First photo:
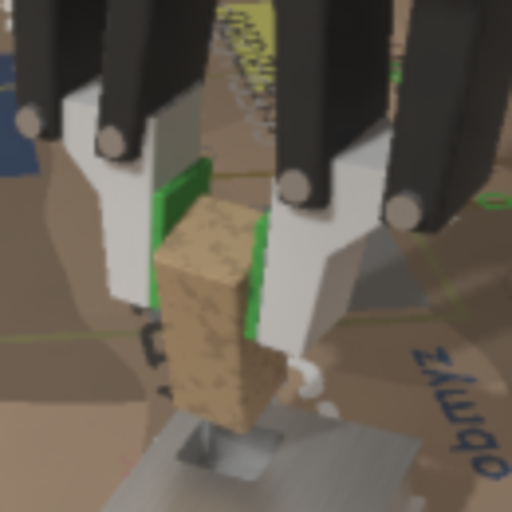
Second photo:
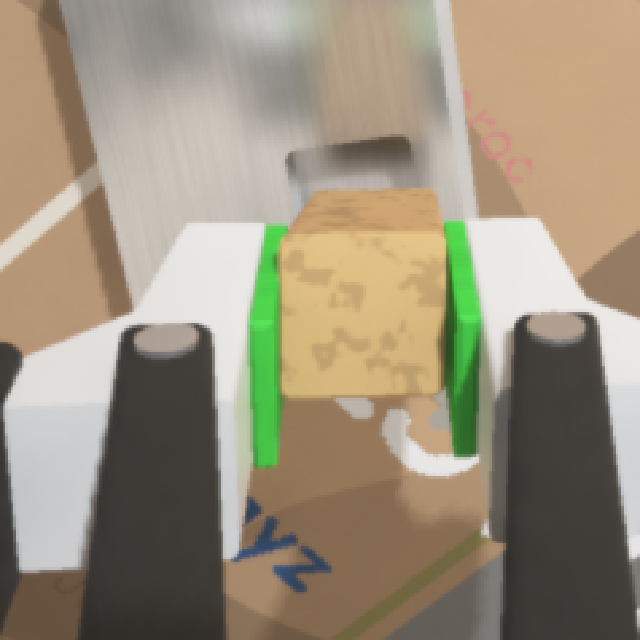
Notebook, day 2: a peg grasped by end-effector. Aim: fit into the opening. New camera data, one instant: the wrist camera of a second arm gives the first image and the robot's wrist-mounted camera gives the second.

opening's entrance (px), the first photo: (230, 446)
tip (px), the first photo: (230, 391)
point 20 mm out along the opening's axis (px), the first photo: (239, 350)
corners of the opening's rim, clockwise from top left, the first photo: (206, 413), (287, 433), (255, 482), (172, 459)
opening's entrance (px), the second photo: (356, 199)
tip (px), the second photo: (374, 251)
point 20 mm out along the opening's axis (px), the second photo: (355, 275)
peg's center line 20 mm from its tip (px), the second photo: (369, 282)
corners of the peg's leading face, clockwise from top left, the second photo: (311, 188), (437, 188), (437, 312), (310, 314)
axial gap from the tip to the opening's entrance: 9.7 mm
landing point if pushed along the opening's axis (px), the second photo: (373, 215)
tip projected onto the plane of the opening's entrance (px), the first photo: (226, 436)
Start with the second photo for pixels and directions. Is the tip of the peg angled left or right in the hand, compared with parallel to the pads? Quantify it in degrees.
2° right
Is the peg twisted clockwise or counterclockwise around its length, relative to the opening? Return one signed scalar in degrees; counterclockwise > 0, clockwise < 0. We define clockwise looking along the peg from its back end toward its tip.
-8
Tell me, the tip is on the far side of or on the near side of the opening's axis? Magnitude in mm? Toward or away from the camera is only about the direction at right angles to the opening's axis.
2.3 mm to the far side
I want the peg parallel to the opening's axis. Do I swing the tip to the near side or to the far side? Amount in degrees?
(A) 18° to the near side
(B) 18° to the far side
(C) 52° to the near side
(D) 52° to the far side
A
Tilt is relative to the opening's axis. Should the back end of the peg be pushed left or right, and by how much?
Right, 2°
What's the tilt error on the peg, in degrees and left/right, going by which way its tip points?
2° right
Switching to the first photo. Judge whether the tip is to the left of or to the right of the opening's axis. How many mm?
0.9 mm left
